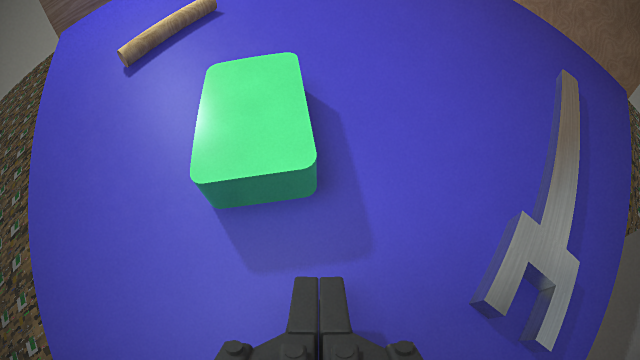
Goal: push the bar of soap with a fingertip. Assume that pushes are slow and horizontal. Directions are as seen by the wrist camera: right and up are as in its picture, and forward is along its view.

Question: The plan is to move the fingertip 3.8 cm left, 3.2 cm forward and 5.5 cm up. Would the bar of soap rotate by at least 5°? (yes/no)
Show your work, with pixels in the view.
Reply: The push goes from (318, 303) to (242, 167).
In the view, it goes mostly up.
The center of mass is at (254, 120). Projected to the push's height, it's at (255, 125).
The push's line passes left of the center of mass.
Pushing up, left of the center of mass, turns it clockwise.
Answer: yes

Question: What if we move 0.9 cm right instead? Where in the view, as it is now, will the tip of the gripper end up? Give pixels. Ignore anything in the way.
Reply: (340, 303)
